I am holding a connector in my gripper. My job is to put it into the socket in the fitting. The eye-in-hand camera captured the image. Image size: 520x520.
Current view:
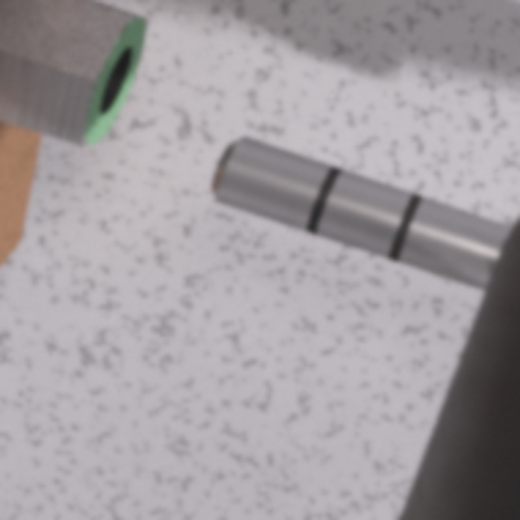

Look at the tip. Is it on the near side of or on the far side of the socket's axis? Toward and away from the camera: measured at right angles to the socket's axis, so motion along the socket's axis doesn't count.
Near side

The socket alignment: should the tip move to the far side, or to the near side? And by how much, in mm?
Far side, 3 mm

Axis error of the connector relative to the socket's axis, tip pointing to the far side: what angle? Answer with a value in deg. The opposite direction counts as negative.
1

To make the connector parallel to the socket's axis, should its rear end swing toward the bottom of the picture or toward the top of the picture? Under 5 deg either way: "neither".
neither

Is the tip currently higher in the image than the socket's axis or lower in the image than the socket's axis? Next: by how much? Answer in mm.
Lower, 4 mm

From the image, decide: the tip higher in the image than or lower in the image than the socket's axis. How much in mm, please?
Lower, 4 mm

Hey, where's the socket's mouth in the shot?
(116, 80)

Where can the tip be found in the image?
(221, 165)

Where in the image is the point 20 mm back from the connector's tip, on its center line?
(437, 238)

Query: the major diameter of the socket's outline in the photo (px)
75 px

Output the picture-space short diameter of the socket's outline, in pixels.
18 px

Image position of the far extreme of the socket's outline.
(124, 83)

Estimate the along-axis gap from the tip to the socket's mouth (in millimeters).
12 mm

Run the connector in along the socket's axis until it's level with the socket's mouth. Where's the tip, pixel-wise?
(88, 123)
